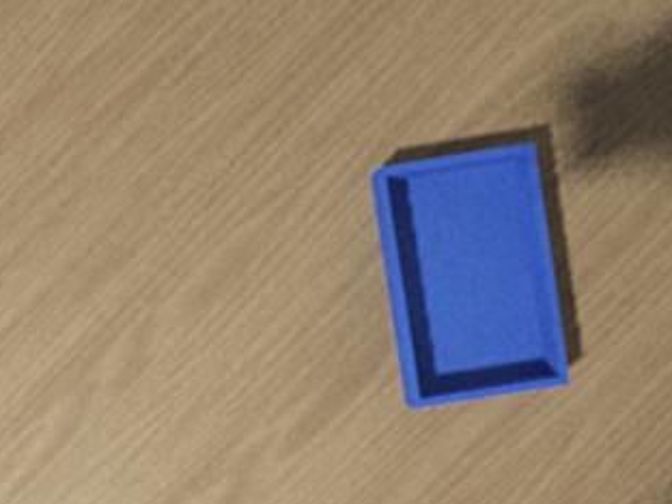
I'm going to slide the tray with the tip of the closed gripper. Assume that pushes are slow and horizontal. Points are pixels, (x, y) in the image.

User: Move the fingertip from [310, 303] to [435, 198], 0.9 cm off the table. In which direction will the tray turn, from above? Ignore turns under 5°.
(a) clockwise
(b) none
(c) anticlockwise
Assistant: a
